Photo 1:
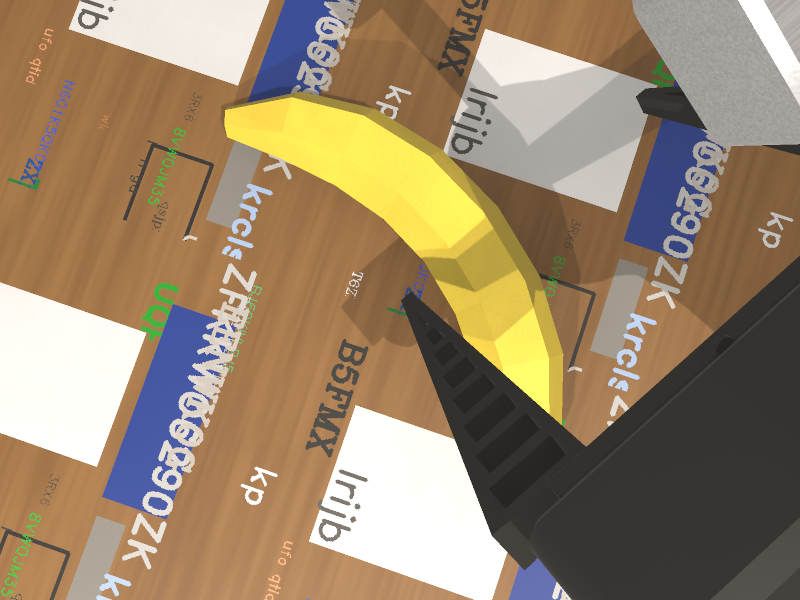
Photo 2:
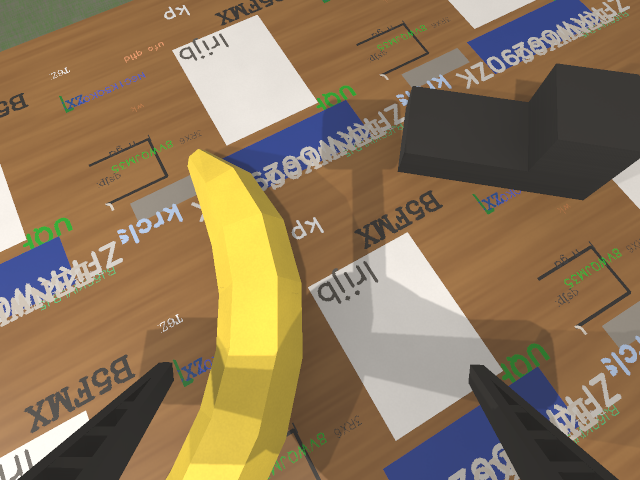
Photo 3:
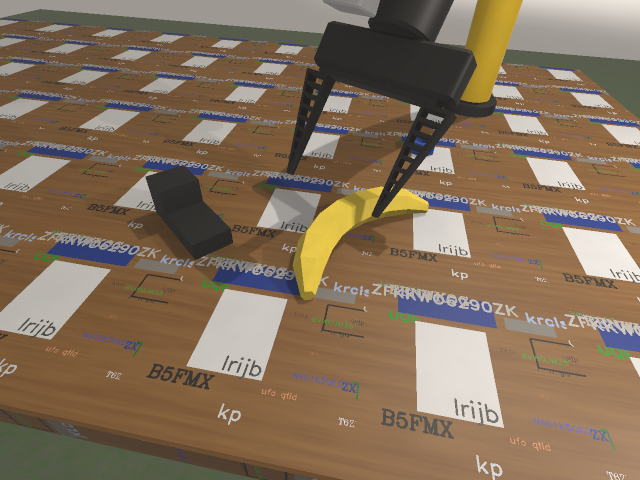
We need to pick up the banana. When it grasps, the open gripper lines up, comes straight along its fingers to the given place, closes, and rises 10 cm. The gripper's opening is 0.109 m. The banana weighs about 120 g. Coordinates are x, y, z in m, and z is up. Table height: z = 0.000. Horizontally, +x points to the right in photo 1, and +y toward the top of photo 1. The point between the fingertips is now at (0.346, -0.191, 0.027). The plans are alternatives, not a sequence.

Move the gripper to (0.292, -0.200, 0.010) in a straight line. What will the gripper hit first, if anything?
Nothing

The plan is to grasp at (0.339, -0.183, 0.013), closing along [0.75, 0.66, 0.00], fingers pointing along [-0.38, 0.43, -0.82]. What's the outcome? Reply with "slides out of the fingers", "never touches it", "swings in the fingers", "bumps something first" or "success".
success

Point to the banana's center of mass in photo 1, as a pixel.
(438, 251)
